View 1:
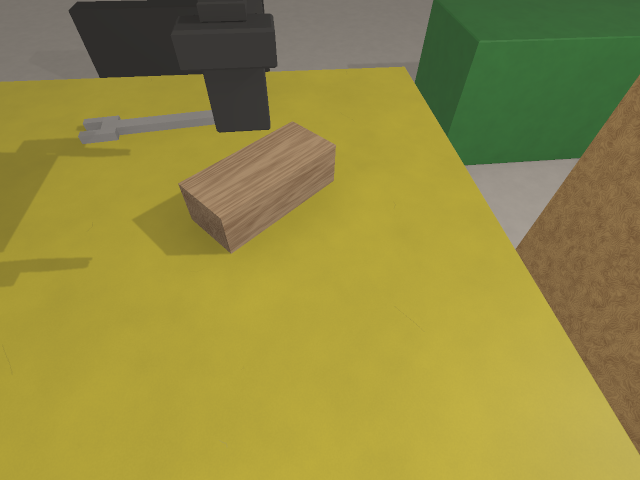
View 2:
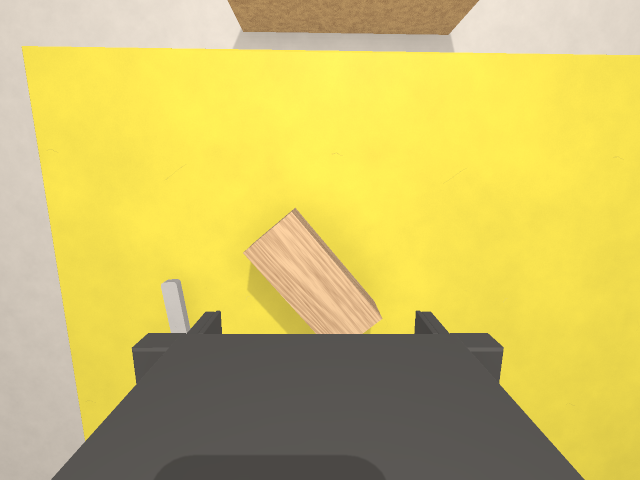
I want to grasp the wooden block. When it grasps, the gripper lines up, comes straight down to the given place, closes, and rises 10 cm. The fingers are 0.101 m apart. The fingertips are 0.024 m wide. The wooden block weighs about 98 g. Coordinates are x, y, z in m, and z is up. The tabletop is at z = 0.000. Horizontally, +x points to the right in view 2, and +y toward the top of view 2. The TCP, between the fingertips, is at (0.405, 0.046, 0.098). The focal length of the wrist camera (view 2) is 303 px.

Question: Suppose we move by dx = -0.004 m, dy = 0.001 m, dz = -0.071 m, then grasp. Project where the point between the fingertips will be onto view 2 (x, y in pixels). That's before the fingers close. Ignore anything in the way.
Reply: (313, 283)

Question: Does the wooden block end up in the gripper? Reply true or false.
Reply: true
